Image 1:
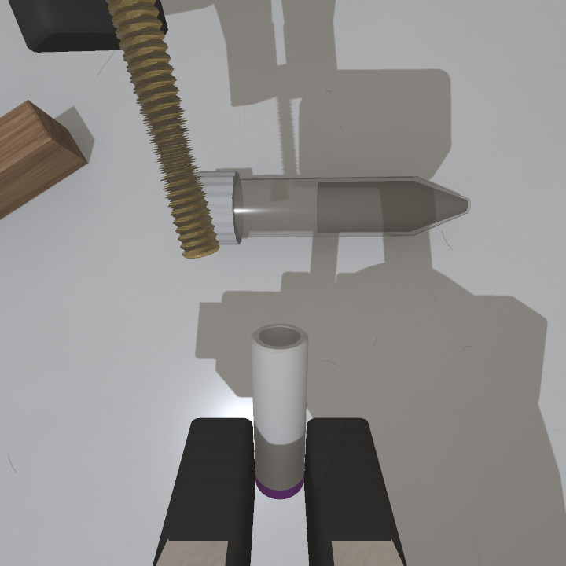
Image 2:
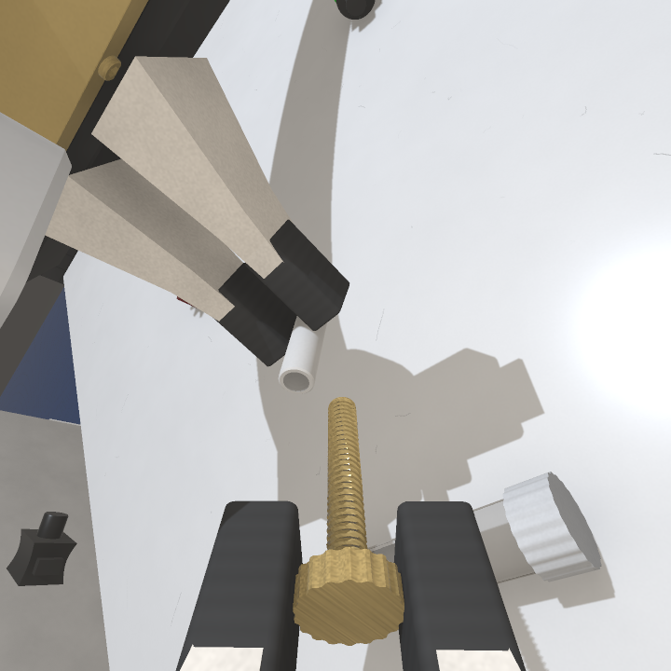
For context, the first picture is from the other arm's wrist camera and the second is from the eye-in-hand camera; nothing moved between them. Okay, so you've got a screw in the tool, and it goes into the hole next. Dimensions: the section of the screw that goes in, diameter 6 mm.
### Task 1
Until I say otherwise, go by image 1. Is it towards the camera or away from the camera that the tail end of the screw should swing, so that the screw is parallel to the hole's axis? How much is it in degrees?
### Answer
0°
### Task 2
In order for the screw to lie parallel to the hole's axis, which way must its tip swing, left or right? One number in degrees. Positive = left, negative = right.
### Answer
11
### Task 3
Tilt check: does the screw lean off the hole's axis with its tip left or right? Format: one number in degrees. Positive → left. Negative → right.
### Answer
-11
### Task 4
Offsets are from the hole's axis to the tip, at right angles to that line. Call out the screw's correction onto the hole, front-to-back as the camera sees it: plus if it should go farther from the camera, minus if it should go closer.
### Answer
-6 mm
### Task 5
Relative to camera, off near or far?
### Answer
Far
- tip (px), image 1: (202, 252)
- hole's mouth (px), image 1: (279, 335)
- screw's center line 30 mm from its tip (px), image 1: (138, 25)
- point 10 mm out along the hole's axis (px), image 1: (279, 274)
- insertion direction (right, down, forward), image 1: [0.00, 0.93, 0.36]
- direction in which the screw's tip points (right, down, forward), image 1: [0.18, 0.91, 0.38]
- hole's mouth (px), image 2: (296, 382)
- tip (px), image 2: (342, 407)
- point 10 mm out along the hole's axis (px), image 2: (288, 412)
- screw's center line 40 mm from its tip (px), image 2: (348, 599)
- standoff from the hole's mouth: 12 mm
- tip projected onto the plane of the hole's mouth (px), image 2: (346, 370)
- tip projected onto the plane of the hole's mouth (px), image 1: (207, 320)
